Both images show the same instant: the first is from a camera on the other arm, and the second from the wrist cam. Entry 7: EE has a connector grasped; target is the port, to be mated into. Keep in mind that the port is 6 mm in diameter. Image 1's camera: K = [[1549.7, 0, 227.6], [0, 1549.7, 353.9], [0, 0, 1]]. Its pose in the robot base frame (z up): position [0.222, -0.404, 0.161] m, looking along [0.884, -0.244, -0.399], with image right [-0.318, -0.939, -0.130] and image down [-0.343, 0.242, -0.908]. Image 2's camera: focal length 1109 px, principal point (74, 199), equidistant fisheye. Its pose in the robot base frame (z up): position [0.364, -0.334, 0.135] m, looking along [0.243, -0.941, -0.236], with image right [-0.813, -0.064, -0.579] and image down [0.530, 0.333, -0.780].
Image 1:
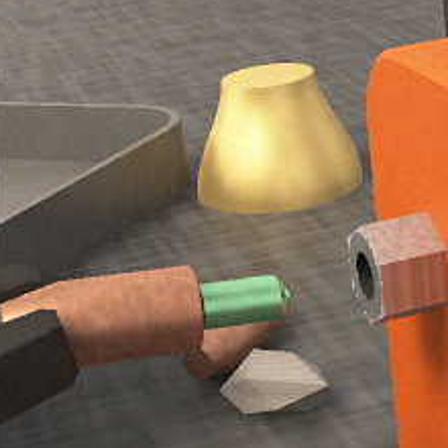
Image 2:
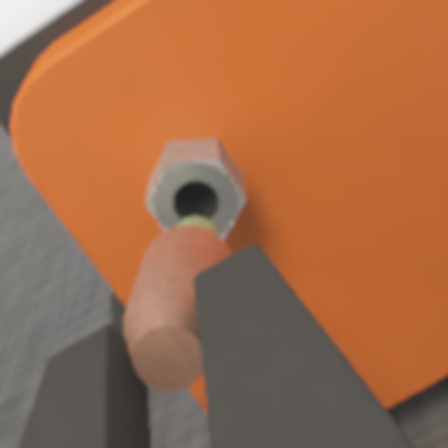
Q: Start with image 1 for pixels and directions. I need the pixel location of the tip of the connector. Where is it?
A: (282, 296)
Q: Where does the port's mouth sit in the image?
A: (365, 276)
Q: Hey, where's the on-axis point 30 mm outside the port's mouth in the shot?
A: (126, 330)
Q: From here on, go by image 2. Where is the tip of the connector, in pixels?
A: (196, 236)
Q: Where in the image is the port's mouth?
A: (195, 202)
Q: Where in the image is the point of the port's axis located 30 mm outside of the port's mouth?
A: (194, 307)
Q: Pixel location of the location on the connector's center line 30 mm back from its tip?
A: (172, 342)
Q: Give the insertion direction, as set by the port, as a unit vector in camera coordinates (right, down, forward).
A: [0.11, -0.36, 0.93]
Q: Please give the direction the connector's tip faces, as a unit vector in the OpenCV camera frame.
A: [0.18, -0.30, 0.94]
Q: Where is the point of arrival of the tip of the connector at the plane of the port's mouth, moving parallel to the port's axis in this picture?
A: (196, 203)
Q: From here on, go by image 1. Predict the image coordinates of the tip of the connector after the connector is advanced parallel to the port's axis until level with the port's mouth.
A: (365, 277)
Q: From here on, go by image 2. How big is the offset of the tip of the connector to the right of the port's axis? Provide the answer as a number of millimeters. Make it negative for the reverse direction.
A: 0.1
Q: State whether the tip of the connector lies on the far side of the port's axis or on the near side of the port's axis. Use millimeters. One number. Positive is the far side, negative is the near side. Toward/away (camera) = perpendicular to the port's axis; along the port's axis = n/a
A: 0.2
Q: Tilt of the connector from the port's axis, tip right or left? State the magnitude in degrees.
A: Right, 4 degrees
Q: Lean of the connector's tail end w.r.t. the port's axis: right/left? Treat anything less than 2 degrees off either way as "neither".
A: Left
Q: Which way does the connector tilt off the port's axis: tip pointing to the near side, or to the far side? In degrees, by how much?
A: Far side, 3 degrees
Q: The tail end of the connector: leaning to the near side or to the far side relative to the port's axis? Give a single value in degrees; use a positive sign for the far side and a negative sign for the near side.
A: -3
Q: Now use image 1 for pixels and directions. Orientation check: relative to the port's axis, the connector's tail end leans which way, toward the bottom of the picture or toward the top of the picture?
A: Up
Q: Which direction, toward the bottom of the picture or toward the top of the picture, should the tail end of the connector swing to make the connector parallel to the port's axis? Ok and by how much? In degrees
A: Down, 5 degrees
